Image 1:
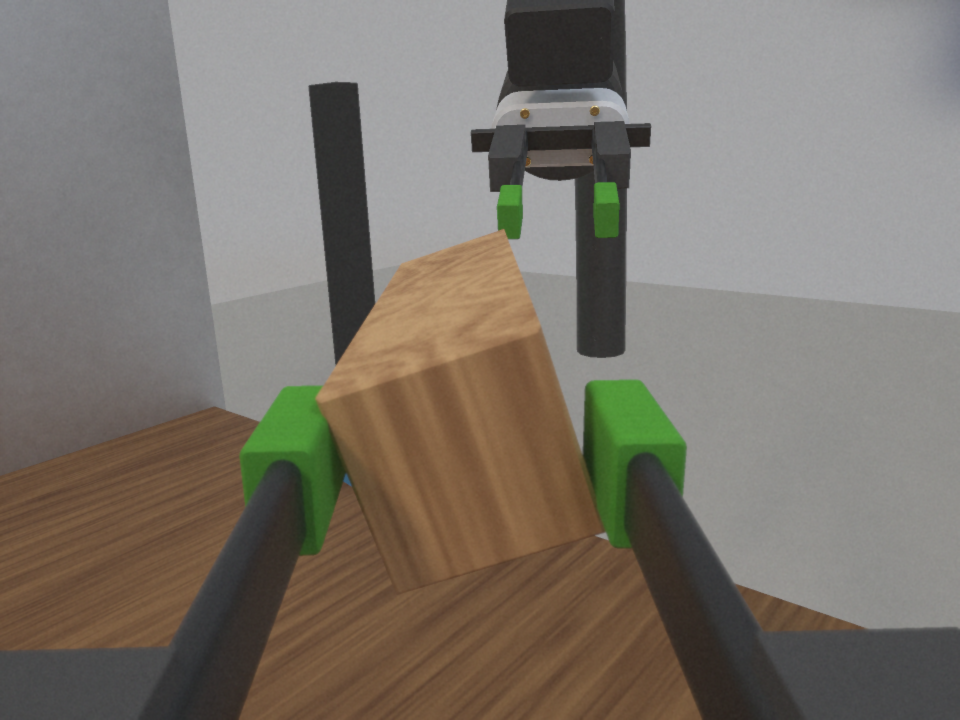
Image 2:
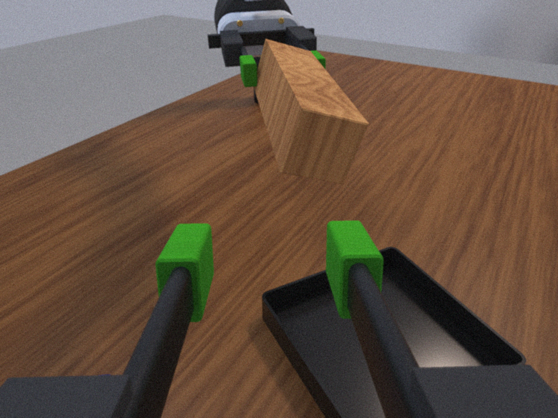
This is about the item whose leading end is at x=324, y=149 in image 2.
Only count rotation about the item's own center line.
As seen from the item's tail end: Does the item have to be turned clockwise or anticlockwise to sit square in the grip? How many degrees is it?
18° clockwise
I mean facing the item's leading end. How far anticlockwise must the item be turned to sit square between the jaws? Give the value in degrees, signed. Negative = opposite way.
18
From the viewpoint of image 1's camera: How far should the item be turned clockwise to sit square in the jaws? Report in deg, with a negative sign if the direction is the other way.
18
